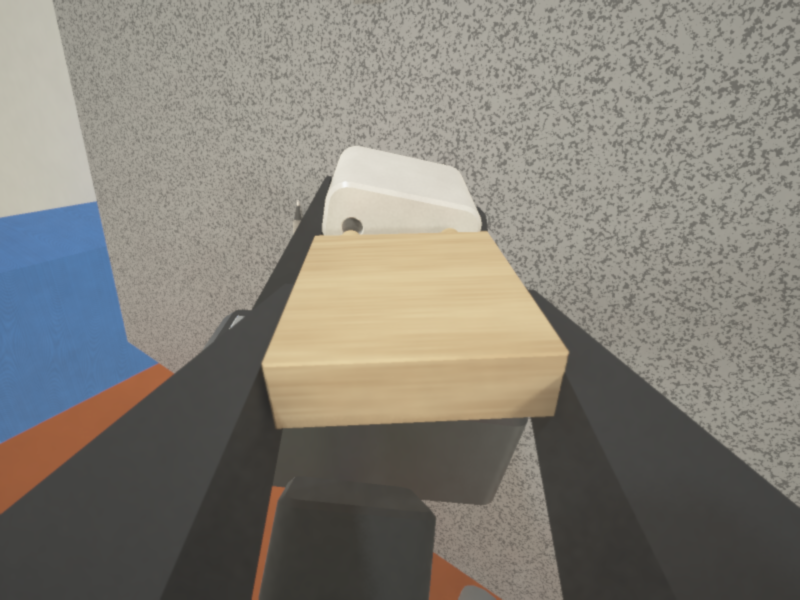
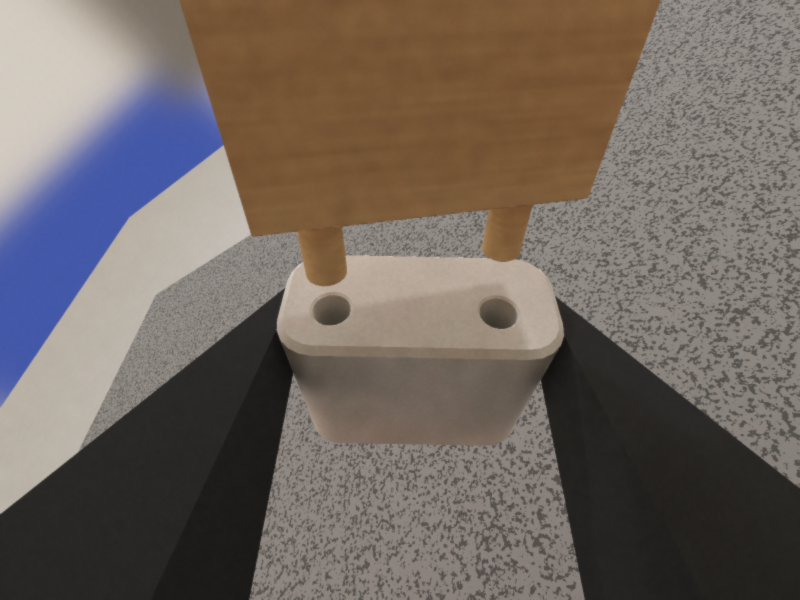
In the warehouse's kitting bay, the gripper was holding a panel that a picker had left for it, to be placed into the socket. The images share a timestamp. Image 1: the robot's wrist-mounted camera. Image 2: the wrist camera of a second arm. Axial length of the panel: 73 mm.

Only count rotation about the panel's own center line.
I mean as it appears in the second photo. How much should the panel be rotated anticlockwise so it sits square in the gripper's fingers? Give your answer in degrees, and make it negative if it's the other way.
-2
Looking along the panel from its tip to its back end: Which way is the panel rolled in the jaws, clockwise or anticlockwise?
clockwise
